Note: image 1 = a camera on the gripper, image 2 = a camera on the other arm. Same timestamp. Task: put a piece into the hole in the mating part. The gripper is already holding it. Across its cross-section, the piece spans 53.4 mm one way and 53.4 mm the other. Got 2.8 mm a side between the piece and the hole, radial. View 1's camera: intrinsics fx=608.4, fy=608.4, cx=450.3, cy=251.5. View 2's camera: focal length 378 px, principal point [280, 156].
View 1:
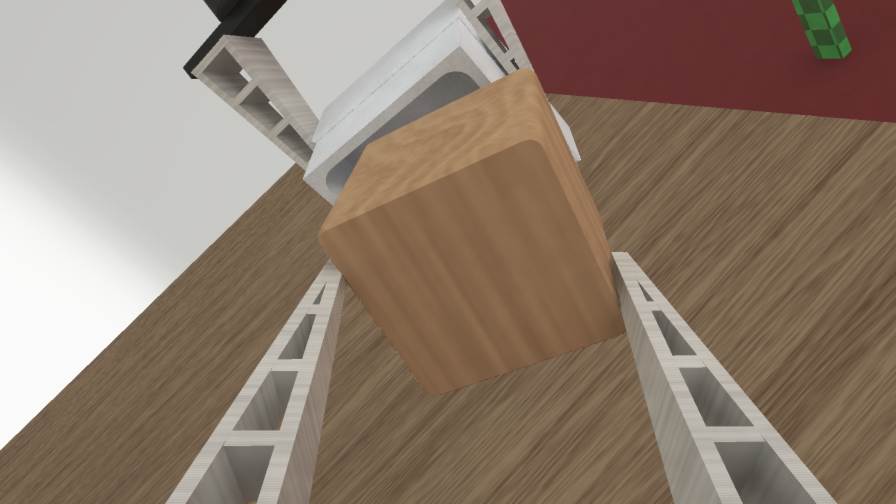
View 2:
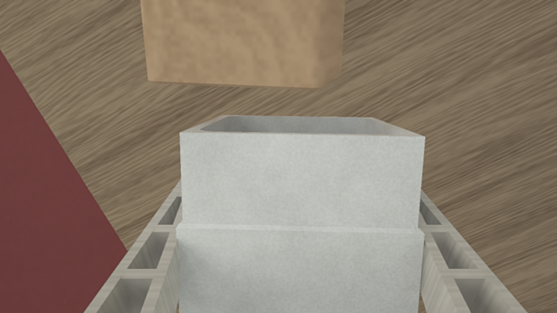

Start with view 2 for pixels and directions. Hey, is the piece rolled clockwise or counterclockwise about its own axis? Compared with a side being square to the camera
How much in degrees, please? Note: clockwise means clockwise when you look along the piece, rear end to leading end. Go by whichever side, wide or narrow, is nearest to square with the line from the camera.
18° clockwise
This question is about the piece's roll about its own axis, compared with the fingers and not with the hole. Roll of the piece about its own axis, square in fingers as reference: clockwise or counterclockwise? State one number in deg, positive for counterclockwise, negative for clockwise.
+27
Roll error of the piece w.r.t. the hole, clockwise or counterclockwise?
Clockwise
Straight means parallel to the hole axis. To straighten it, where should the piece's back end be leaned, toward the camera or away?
It should be leaned away from the camera.
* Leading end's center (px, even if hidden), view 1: [484, 186]
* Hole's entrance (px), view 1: [447, 189]
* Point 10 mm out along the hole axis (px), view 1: [447, 205]
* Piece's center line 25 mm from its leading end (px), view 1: [480, 227]
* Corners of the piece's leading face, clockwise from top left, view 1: [363, 148], [529, 66], [601, 224], [447, 284]
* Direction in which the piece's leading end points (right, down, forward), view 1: [0.08, -0.51, 0.85]
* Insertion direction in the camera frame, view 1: [0.00, -0.60, 0.80]
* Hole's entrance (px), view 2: [298, 123]
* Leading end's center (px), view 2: [256, 77]
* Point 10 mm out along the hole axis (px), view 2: [299, 94]
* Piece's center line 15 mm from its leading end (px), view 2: [256, 31]
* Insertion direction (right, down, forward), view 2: [-0.01, 0.98, 0.18]
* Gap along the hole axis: 16 mm
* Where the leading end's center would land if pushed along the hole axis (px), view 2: [256, 122]
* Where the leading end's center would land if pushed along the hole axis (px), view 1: [482, 161]
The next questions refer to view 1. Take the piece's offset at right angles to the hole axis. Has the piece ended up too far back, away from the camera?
No
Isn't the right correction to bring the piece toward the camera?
No
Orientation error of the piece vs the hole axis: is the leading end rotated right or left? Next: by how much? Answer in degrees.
5° right
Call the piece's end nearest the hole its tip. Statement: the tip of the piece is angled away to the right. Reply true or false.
true
